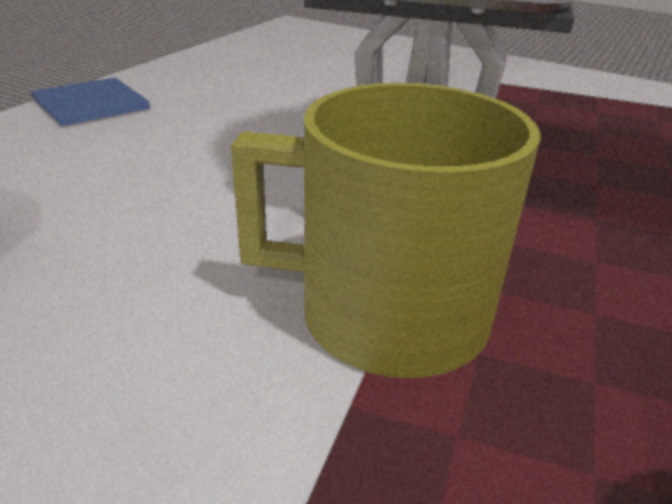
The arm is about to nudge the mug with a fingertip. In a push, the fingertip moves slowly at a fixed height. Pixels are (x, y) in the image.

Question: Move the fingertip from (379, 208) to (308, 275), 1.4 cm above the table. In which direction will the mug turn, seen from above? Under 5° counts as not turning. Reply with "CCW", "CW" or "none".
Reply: CCW
